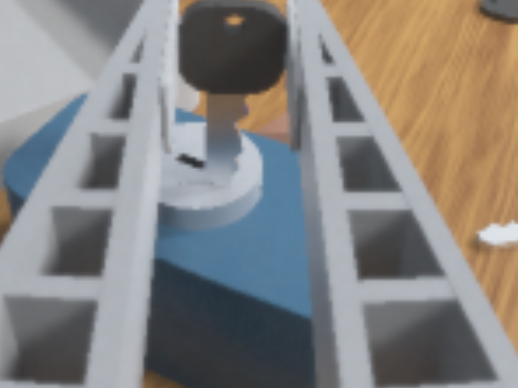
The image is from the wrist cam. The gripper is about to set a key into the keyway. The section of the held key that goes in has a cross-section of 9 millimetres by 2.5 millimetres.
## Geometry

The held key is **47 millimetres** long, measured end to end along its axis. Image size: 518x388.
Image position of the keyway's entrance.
[196, 163]
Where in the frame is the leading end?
[224, 181]
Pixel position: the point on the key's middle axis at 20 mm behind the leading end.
[228, 111]
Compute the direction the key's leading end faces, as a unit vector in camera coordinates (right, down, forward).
[-0.05, 0.85, 0.52]
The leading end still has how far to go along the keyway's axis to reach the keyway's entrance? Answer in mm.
0.2 mm
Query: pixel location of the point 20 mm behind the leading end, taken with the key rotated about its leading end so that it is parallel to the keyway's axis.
[224, 109]
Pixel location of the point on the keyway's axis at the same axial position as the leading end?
[196, 162]
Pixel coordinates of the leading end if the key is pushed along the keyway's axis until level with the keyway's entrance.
[223, 182]
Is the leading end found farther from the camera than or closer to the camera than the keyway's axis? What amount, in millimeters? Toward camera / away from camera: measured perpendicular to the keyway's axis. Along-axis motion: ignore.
6.6 mm closer
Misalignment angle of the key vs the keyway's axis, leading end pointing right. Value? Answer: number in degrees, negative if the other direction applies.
-2
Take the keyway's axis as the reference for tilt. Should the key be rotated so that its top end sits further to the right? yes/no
no
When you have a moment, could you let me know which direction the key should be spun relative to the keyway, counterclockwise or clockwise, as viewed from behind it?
Clockwise
